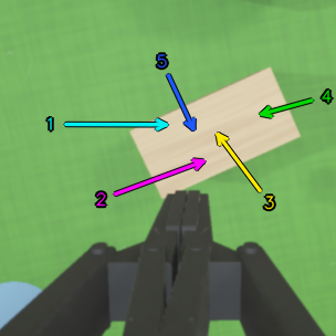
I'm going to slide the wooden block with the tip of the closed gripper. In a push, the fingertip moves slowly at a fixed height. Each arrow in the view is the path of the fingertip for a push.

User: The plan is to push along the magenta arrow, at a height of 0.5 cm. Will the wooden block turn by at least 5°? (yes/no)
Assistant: yes
